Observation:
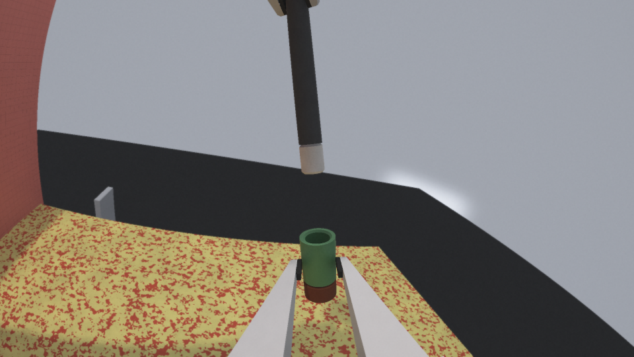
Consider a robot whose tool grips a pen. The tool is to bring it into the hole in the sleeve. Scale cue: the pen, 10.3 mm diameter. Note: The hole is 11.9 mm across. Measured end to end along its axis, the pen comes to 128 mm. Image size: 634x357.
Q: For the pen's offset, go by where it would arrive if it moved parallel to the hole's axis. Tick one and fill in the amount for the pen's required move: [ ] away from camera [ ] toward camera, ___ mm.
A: Toward camera, 2.9 mm

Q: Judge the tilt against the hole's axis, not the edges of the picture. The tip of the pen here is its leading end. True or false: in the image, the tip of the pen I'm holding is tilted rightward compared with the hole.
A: True

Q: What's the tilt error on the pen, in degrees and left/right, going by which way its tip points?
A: 2.7° right

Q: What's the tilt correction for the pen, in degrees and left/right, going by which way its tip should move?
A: 2.7° left

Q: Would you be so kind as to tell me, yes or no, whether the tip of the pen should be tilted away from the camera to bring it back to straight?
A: Yes

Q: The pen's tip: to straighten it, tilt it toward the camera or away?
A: Away, by 5.6°.

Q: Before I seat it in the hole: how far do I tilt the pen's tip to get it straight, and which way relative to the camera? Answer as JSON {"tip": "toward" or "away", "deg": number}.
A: {"tip": "away", "deg": 5.6}
